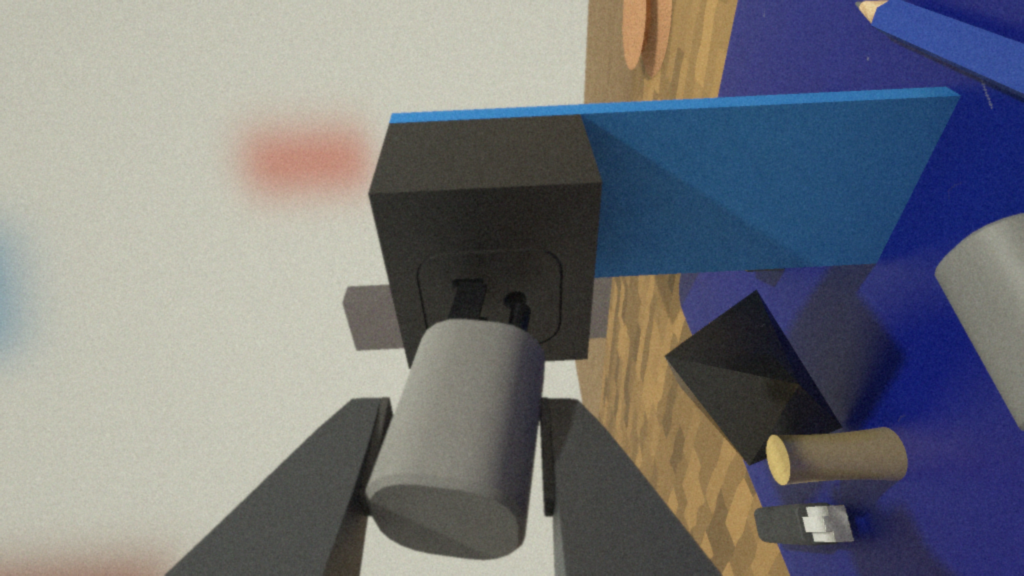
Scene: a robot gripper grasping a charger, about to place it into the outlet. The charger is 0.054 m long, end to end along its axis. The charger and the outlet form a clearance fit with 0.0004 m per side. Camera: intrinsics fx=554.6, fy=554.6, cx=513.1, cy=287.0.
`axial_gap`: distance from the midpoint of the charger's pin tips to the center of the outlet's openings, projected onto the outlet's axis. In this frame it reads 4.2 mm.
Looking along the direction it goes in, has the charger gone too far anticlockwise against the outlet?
No

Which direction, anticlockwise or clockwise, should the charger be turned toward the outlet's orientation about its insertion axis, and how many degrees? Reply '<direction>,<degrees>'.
anticlockwise,2

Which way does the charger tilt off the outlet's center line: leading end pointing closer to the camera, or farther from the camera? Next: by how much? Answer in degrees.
Farther, 1 degree

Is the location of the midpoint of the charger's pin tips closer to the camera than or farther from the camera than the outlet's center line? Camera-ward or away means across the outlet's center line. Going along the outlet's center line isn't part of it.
Closer

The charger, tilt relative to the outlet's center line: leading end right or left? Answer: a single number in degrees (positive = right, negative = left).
10

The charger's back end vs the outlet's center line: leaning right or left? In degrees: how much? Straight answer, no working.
Left, 10 degrees
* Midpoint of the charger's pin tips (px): x=496, y=306
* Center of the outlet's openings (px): x=491, y=302
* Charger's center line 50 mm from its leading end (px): x=449, y=503
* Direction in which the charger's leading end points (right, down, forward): [0.13, -0.63, 0.77]
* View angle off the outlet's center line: 42 degrees
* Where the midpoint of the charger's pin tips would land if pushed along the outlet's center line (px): x=496, y=294
